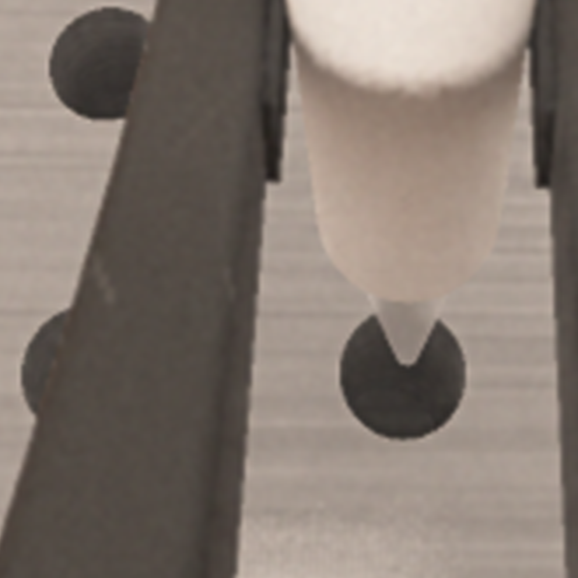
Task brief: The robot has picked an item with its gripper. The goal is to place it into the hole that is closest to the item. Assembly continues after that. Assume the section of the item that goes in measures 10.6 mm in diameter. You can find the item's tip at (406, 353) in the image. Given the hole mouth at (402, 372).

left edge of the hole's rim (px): (339, 372)
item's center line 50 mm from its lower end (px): (408, 197)
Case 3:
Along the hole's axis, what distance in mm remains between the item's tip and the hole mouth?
Unclear from nearly end-on: probably 0 to 14 mm. A look from the side would help.
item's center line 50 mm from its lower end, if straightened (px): (437, 223)
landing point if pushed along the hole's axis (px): (406, 356)
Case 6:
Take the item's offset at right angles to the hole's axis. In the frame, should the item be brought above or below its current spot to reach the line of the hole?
Below
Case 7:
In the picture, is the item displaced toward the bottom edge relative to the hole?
No
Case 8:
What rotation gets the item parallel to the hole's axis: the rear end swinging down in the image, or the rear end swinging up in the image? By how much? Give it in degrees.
down, 2 degrees
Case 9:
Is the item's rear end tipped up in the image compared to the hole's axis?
yes
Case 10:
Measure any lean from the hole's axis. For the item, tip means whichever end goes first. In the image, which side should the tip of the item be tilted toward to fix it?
Left
